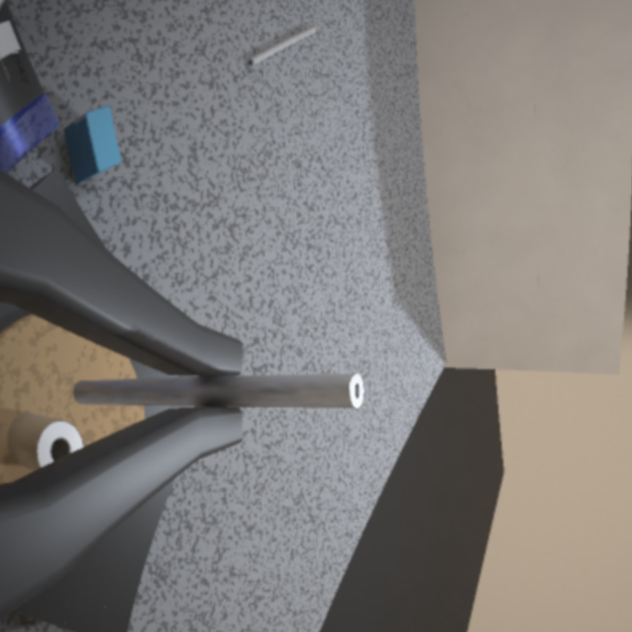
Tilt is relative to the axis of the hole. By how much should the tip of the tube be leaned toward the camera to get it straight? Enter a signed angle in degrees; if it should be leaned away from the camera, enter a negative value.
-6°

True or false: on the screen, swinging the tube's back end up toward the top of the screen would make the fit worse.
True

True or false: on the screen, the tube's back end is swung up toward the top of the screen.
True

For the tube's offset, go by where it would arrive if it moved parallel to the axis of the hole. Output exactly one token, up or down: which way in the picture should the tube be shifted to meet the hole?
down

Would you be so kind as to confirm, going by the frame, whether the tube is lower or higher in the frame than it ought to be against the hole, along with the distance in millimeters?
Higher, 19 mm

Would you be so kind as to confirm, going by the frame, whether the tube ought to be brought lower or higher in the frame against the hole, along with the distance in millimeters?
Lower, 19 mm
